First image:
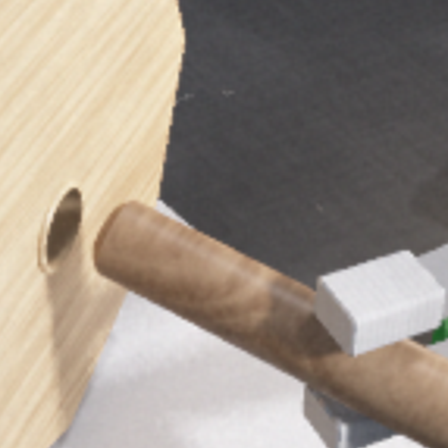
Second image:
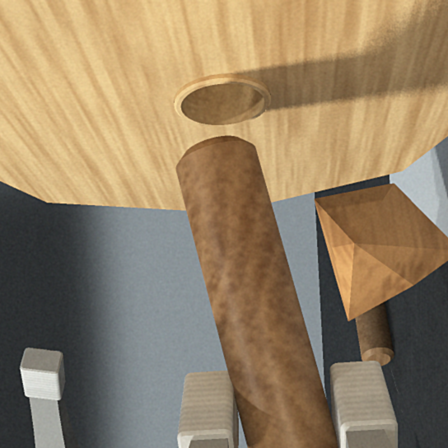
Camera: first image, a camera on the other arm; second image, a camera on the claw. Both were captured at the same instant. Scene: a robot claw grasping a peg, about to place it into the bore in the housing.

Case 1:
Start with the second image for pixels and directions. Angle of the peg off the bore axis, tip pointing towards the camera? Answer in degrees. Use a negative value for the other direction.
4
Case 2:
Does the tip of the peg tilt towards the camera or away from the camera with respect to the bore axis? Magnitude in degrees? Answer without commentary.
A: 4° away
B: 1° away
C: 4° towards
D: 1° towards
C
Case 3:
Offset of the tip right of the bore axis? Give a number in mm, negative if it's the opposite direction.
-2
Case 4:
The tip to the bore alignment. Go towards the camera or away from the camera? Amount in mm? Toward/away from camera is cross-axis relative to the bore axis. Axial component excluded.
0 mm
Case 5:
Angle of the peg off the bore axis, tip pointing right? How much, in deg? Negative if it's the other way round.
-11
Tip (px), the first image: (107, 231)
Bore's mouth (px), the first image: (64, 228)
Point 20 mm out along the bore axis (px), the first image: (165, 258)
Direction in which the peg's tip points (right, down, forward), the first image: [-0.85, -0.44, 0.28]
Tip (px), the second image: (213, 149)
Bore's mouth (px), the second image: (222, 105)
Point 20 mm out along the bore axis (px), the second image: (228, 207)
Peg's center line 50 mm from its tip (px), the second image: (286, 420)
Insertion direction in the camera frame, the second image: [-0.05, -0.97, 0.25]
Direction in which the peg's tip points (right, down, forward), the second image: [-0.25, -0.95, 0.19]
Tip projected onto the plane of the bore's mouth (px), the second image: (210, 106)
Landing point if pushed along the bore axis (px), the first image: (64, 219)
